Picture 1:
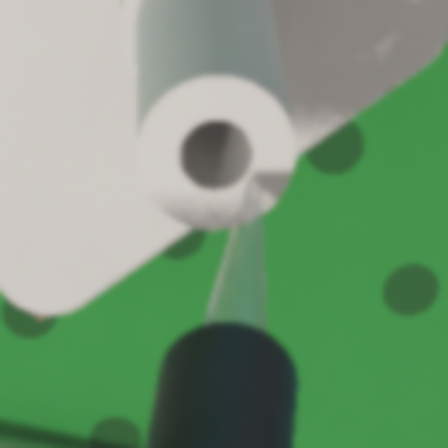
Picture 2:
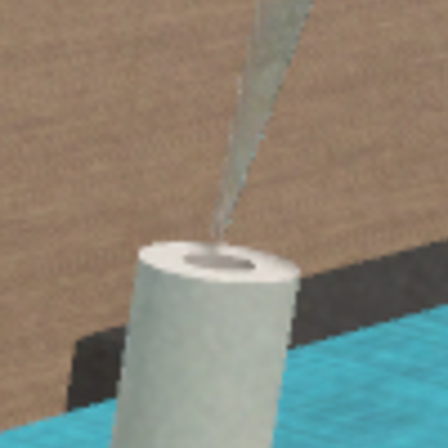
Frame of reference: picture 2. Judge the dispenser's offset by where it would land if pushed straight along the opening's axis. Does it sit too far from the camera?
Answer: Yes.
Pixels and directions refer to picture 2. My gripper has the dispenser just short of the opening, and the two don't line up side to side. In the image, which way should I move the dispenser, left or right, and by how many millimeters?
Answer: Right, 0.7 mm
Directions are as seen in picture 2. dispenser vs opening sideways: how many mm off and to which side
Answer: 0.7 mm, left
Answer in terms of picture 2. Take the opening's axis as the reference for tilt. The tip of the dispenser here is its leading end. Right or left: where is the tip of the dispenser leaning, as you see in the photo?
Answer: left
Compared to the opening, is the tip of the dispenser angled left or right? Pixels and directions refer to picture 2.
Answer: Left.
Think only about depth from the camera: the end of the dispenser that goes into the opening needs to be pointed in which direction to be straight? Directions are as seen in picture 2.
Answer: Toward the camera
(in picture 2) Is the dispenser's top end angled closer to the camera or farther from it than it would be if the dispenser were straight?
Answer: It's angled closer to the camera.
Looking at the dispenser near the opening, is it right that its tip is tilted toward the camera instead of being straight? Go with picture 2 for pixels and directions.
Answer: No
